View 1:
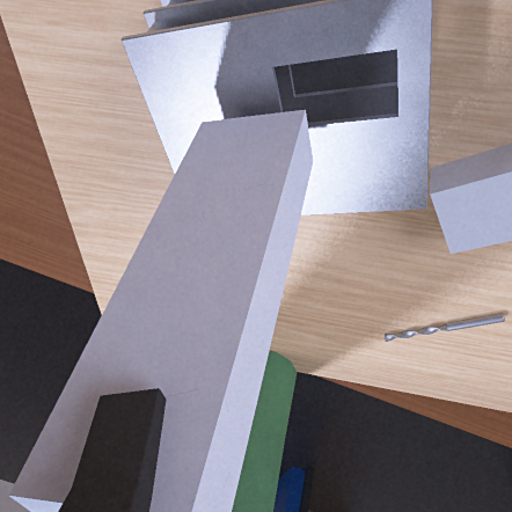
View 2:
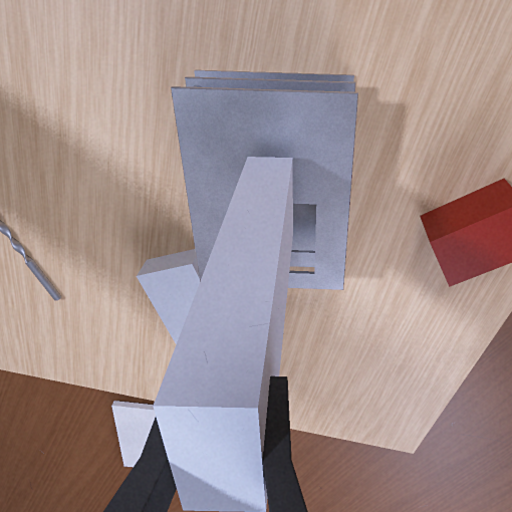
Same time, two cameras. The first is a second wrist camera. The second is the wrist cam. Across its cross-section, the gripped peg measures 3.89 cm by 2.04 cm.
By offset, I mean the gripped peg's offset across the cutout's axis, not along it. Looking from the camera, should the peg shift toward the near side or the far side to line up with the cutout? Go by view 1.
Near side
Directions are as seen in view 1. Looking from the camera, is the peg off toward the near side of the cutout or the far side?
Far side
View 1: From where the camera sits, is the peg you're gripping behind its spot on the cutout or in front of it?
Behind
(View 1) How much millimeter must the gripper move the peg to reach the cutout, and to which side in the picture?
22.0 mm to the right
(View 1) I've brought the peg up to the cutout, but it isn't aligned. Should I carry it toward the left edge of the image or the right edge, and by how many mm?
The right edge, 22.0 mm
